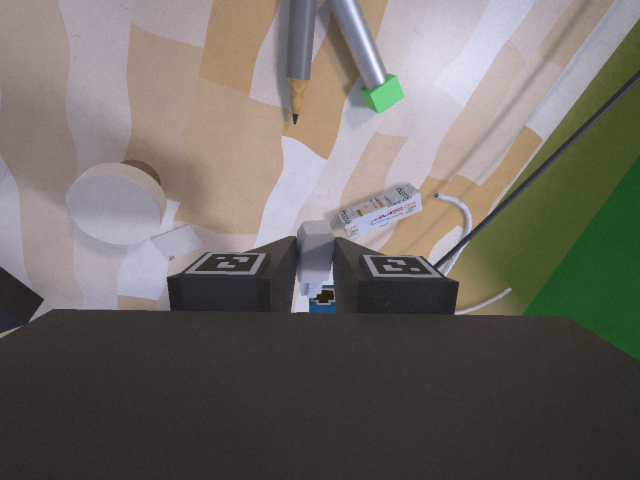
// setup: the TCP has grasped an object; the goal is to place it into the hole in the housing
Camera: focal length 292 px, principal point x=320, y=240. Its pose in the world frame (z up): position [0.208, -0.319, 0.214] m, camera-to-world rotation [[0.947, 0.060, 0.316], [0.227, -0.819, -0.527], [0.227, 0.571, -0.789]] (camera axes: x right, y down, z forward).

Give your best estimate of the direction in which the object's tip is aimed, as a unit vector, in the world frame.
[0.17, -0.98, -0.11]
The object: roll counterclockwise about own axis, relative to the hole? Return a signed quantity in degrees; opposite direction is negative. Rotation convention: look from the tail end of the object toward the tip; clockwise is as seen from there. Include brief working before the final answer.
Across its tip, its midline runs from x=300, y=291 to x=319, y=289
Matched to the hole, that would run from x=300, y=290 to x=320, y=291
So it's rolled about 12° counterclockwise
Answer: +12
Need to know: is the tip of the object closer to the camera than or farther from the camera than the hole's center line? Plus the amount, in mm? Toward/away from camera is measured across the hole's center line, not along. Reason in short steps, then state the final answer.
Tip at x=310, y=290, hole at x=323, y=295
Gap along the axis ≈ 2.5 mm
Pushed straight in, it lands at x=310, y=293
Its miss has a component of 1.1 px farther from the camera
Scale that way ≈ 1.36 px/mm
Offset = 1.1 / 1.36 = 0.8 mm
Answer: farther, 0.8 mm
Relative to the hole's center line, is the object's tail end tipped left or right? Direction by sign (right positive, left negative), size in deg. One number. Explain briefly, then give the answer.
Tip at x=310, y=290
30 mm back along its center line: x=314, y=254
If it were straight, that would be at x=310, y=254
The difference has a component of 3.8 px right
At about 1.93 px/mm, that's 3.8 / 1.93 = 2.0 mm
Its tail end leans asin(2.0 / 30) = 4° that way, so its tip points left
Answer: +4
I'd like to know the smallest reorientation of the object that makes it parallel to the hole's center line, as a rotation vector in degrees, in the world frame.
[-1, -1, 4]
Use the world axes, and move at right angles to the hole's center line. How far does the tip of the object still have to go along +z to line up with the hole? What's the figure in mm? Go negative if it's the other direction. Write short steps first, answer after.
Move right ≈ 7.8 mm, along [0.95, 0.20, 0.24]
Move farther from the camera ≈ -0.8 mm, along [0.21, 0.15, -0.97]
z: 7.8 × 0.24 + -0.8 × -0.97 = 2.6 mm
Answer: +2.6
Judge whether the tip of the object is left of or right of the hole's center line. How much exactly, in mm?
left, 7.8 mm
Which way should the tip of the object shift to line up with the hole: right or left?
right
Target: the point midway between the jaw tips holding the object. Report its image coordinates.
x=314, y=252
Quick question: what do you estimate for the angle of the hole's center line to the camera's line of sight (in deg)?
38°
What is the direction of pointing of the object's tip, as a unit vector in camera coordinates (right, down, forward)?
[-0.09, 0.75, 0.66]
